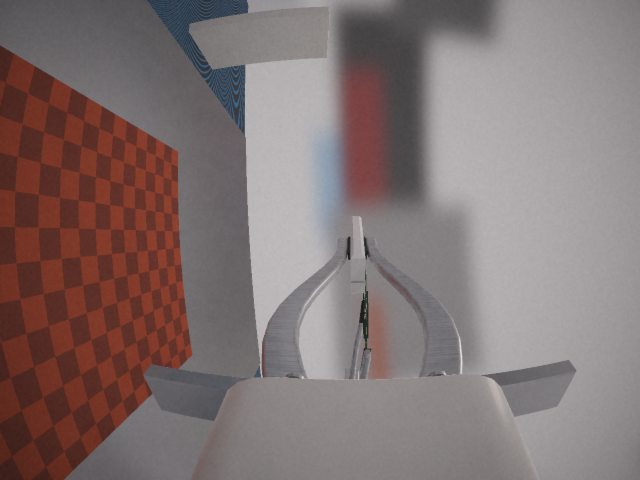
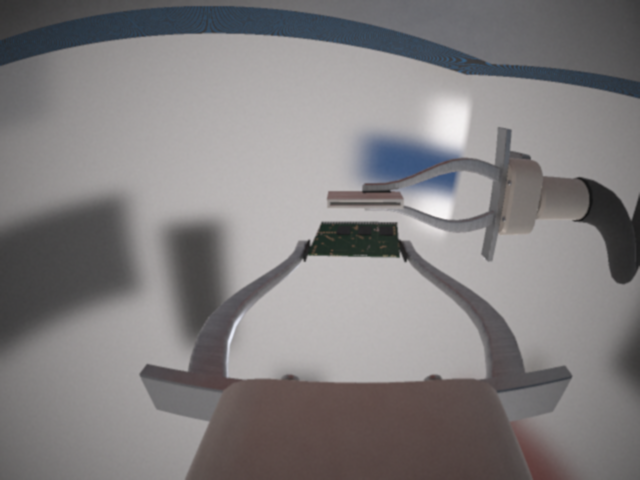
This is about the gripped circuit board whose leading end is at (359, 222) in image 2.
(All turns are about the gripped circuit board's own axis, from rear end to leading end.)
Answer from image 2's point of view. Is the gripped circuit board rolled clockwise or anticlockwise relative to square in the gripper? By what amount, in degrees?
anticlockwise, 2 deg
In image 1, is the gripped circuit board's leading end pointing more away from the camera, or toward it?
toward
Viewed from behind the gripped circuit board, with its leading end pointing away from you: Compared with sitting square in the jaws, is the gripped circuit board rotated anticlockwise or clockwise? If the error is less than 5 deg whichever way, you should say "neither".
neither
